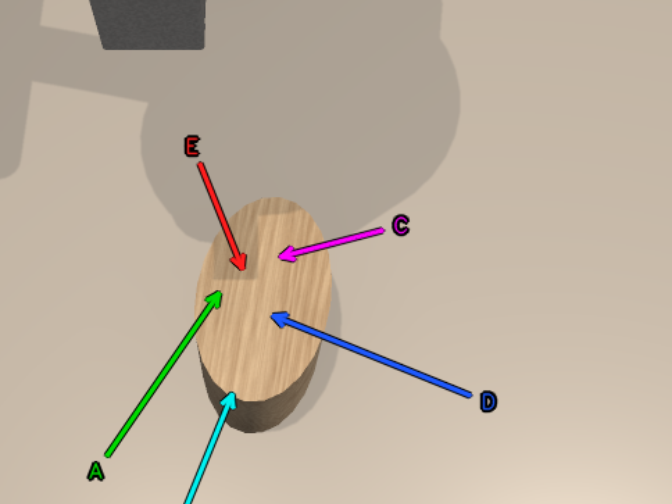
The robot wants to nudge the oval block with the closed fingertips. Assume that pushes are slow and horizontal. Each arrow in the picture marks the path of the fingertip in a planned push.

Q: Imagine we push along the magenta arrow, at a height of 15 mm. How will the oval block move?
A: It slides, and turns counterclockwise by about 25° (seen from above).

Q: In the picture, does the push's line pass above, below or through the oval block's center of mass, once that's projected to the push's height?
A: Above it

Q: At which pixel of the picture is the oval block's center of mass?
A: [262, 318]

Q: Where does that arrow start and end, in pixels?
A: From [381, 230] to [281, 256]
